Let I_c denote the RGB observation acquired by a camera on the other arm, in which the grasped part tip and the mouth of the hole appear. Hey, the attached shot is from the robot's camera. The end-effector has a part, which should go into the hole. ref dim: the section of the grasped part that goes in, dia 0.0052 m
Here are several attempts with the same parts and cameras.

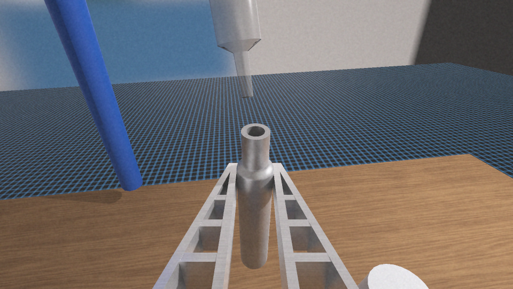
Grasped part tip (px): (247, 96)
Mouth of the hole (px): (255, 131)
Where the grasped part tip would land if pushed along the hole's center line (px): (247, 136)
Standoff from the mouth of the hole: 18 mm

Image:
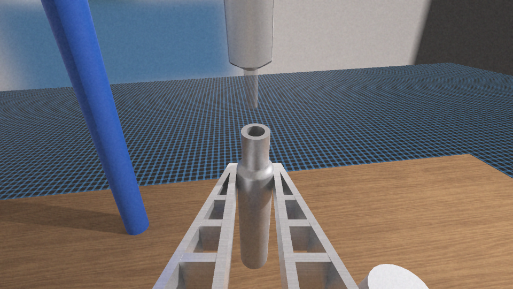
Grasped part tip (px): (251, 106)
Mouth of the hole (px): (255, 131)
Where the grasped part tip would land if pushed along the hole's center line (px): (251, 130)
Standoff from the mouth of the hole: 12 mm

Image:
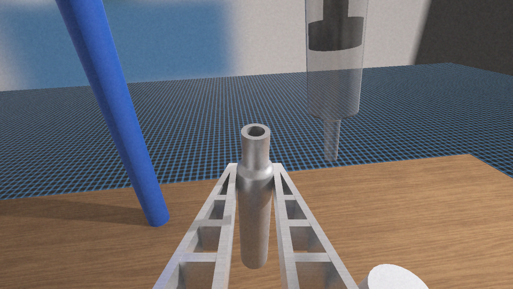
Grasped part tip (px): (330, 158)
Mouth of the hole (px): (255, 131)
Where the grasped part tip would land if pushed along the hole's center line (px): (329, 162)
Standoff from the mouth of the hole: 2 mm

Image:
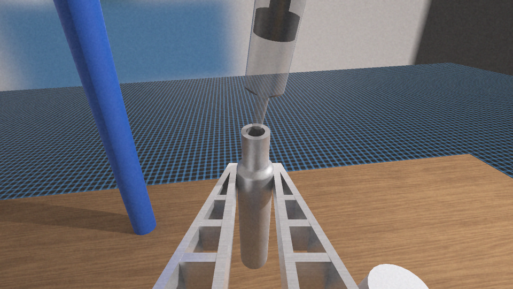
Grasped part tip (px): (256, 126)
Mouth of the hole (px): (255, 131)
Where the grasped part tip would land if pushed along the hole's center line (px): (256, 129)
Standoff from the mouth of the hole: 2 mm
